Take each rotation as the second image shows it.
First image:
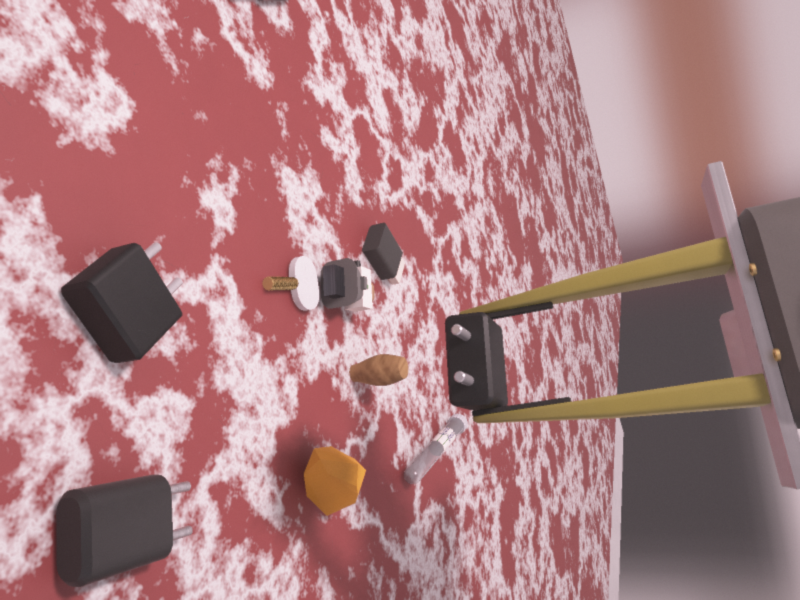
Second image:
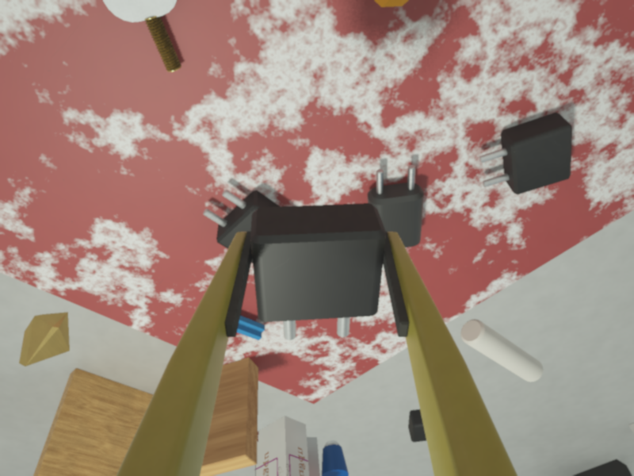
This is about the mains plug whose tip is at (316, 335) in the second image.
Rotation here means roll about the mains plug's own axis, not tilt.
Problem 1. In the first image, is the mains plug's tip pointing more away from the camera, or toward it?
Toward
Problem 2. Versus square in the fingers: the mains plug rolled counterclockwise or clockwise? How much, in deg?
Counterclockwise, 5°
